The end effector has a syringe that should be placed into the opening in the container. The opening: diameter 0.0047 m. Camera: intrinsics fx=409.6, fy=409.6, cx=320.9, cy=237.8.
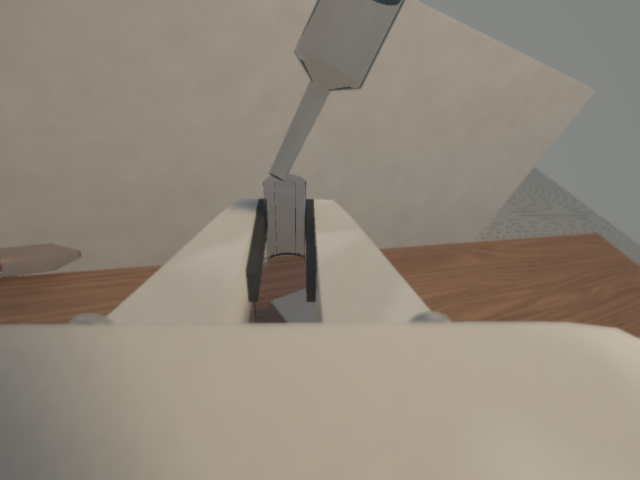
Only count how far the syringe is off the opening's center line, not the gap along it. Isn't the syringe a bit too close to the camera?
Yes
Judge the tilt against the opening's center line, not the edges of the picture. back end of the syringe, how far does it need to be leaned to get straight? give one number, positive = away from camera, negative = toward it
-18°
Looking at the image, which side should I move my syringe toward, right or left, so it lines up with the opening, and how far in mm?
Right, 1.7 mm
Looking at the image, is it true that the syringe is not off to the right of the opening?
Yes
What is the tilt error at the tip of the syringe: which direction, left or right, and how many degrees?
Left, 27°
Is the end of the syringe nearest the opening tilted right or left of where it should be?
left
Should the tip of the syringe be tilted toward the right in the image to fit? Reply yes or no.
yes
